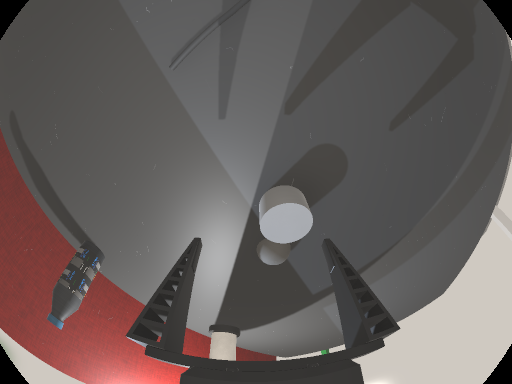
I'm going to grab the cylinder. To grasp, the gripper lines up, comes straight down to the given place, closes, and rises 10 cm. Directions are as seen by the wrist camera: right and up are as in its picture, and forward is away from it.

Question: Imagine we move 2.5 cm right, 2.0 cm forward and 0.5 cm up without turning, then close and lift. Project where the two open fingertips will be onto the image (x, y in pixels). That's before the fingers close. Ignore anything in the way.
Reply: (235, 230) and (339, 229)

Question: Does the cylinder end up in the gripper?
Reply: No

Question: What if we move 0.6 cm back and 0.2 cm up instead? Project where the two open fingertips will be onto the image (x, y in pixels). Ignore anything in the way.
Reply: (199, 240) and (325, 241)

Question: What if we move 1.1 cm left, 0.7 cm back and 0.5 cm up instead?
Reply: (184, 236) and (312, 239)
